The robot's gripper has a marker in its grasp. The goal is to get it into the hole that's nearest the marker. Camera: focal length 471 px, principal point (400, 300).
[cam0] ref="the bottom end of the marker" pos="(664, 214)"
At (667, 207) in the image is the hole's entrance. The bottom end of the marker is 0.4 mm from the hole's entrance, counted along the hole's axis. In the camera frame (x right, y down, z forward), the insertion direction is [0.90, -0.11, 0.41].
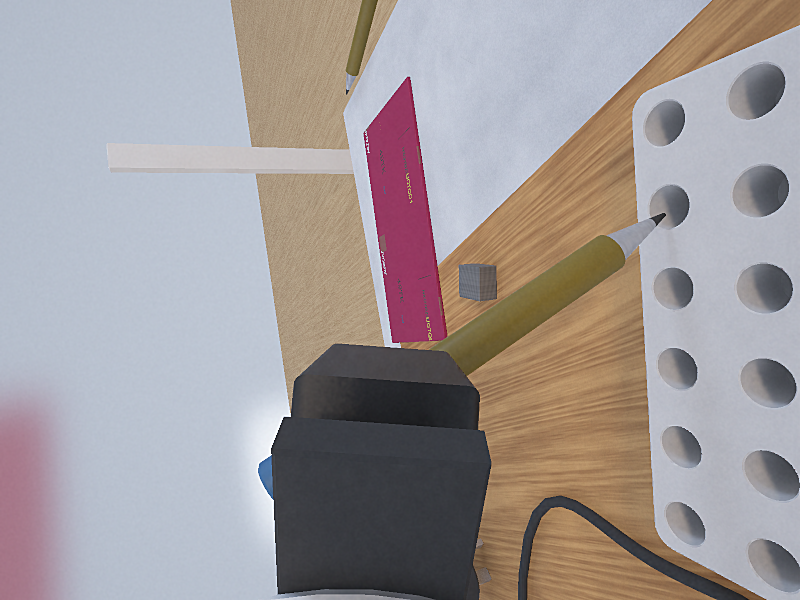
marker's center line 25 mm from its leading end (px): (608, 252)
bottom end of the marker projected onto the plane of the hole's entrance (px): (665, 214)
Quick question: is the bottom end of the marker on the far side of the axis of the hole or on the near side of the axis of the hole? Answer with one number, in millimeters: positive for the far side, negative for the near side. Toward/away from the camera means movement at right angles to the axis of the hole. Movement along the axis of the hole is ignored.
0.7
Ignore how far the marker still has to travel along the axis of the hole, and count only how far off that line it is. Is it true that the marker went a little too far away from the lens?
Yes
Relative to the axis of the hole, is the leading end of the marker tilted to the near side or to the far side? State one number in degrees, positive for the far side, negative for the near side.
-7
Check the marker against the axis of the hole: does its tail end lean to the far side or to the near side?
far side
